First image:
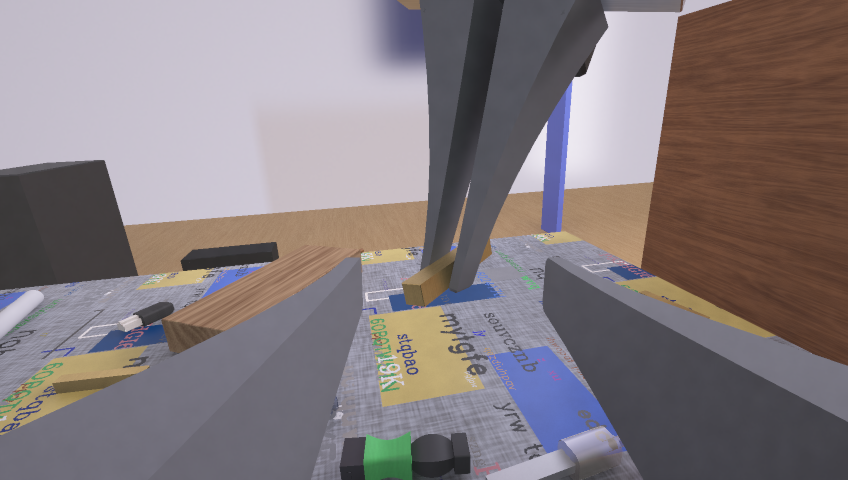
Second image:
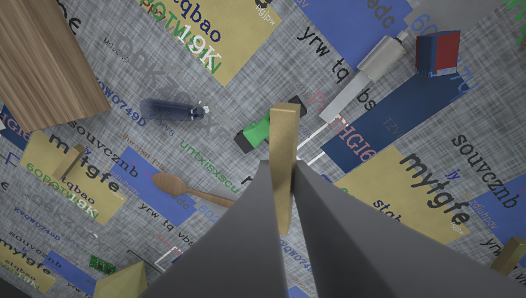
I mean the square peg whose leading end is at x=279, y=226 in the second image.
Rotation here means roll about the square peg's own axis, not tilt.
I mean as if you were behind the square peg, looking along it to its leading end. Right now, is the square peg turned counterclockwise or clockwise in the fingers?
Clockwise
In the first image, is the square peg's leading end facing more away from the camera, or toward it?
Toward
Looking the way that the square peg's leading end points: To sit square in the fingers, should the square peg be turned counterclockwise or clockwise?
Counterclockwise
